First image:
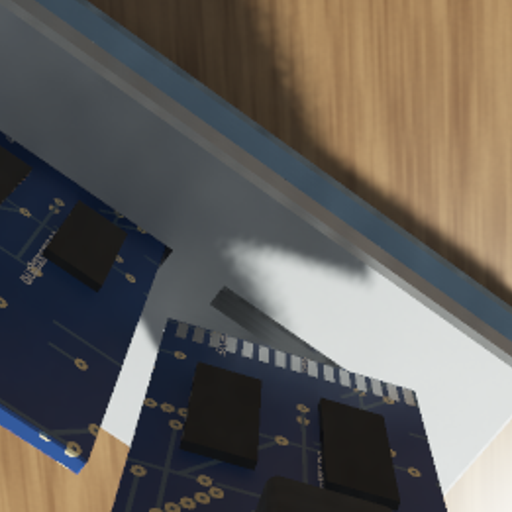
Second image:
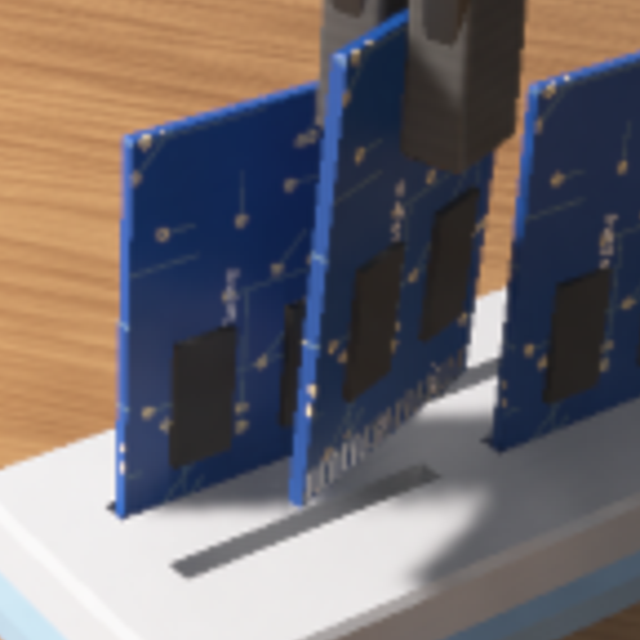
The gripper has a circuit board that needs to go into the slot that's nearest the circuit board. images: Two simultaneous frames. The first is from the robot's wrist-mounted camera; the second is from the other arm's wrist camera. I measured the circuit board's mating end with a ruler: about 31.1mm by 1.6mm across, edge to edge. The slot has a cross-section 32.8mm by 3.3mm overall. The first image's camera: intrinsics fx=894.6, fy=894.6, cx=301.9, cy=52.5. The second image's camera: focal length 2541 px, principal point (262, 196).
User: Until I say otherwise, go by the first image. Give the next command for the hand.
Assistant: Roll the circuit board 19° clockwise, as seen from its tail end. Move the circuit board 3.4 mm right and 6.1 mm away from the camera. Then push it straight in.
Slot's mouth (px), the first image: (317, 364)
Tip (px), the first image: (290, 359)
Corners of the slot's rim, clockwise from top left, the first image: (224, 285), (422, 422), (407, 440), (209, 304)
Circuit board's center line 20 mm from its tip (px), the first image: (291, 459)
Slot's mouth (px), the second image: (308, 519)
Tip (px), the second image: (380, 435)
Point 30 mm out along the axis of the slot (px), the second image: (325, 264)
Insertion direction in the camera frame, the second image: [-0.05, 0.88, 0.48]
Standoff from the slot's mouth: 9.5 mm
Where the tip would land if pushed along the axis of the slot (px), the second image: (374, 513)
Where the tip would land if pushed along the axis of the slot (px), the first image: (291, 321)
